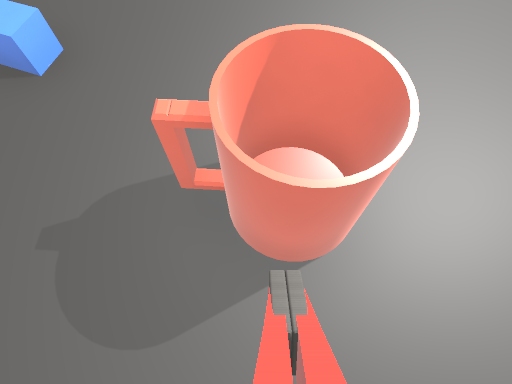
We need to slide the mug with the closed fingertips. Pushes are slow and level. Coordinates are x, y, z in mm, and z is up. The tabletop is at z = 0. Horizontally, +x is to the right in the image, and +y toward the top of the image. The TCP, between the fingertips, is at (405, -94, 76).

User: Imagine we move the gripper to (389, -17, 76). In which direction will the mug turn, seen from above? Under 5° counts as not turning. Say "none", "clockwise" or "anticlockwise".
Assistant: clockwise

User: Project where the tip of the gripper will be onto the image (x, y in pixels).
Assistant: (245, 126)

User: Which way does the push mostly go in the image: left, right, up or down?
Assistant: up
